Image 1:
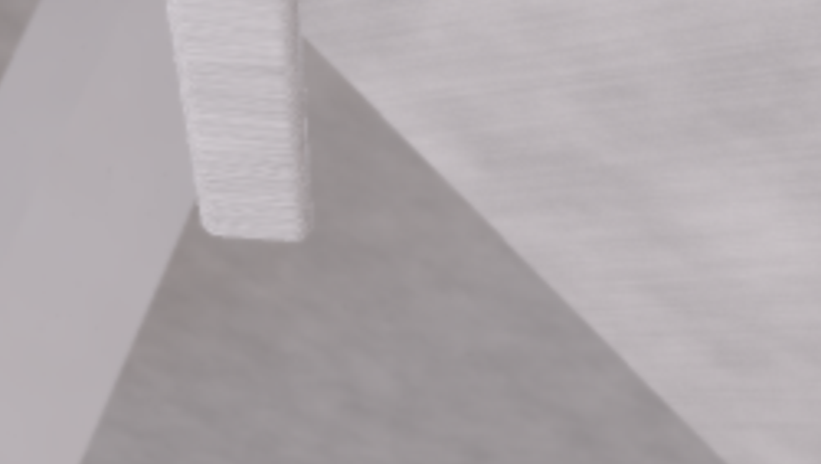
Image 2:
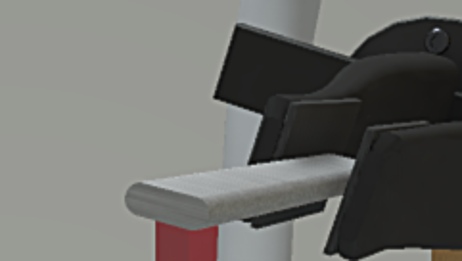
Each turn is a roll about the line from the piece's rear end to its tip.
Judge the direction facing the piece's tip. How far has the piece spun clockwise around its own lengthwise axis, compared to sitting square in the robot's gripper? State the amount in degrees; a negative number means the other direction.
-5
